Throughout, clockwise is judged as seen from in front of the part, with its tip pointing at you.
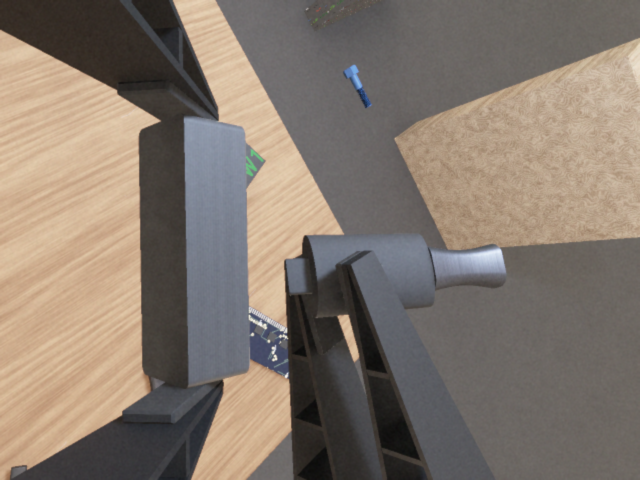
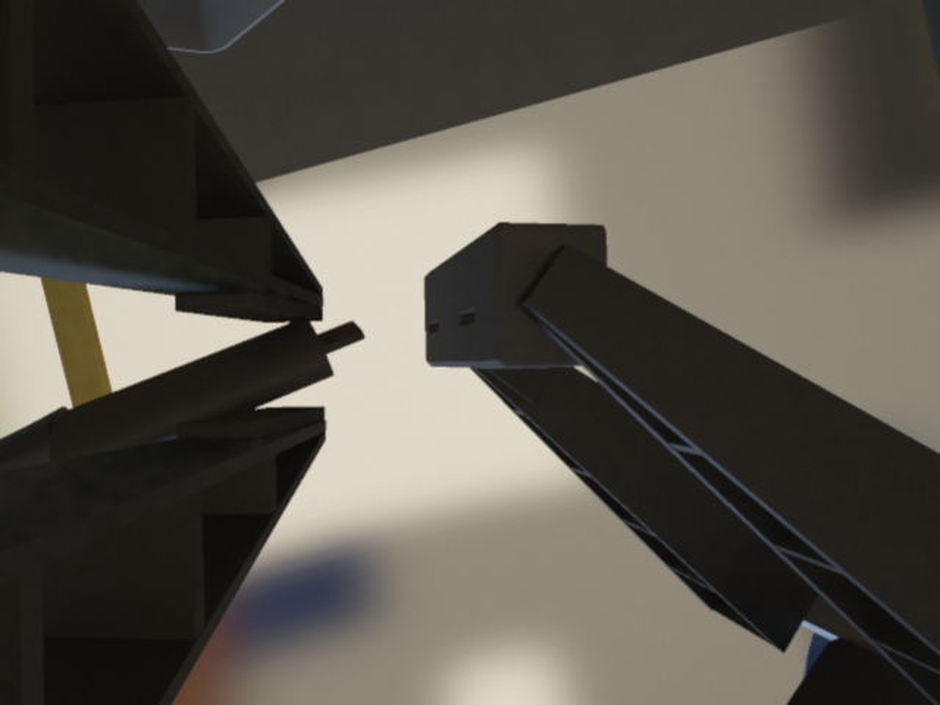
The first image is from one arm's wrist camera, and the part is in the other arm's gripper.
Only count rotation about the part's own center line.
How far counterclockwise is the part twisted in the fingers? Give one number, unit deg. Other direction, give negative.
+15
